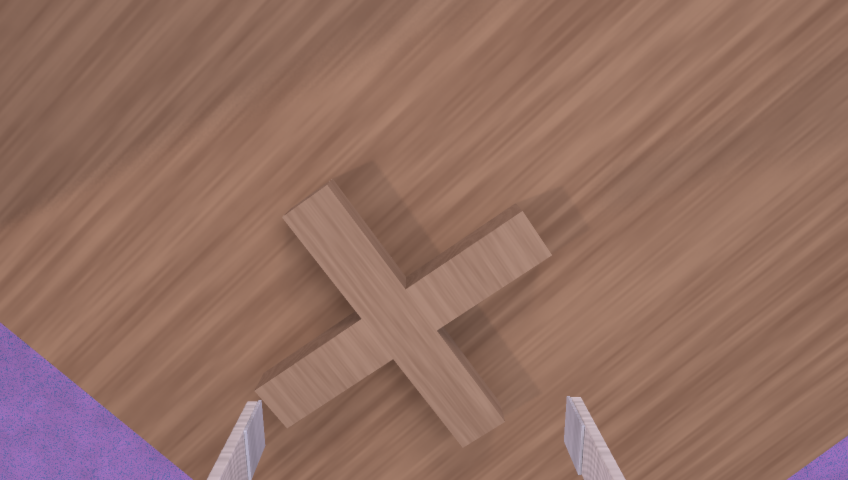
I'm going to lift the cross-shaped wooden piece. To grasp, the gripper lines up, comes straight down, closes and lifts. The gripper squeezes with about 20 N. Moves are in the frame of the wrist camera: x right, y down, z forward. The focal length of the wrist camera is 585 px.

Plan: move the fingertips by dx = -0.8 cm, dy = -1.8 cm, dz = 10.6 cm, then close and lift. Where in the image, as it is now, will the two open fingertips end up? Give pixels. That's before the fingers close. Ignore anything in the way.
[306, 317] and [496, 315]

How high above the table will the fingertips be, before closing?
0.7 cm

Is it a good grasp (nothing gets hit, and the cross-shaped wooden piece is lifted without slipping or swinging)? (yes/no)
yes

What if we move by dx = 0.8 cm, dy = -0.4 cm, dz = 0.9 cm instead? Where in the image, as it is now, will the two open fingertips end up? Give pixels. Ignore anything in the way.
[296, 402] and [583, 398]

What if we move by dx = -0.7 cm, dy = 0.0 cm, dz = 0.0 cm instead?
[240, 423] and [542, 418]

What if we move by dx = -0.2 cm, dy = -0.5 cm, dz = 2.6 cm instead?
[279, 386] and [542, 382]

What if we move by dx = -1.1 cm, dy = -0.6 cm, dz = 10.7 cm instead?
[301, 342] and [490, 340]

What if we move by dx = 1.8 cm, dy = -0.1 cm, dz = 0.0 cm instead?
[322, 419] and [623, 415]

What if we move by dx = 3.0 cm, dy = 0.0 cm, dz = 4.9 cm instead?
[375, 383] and [611, 380]
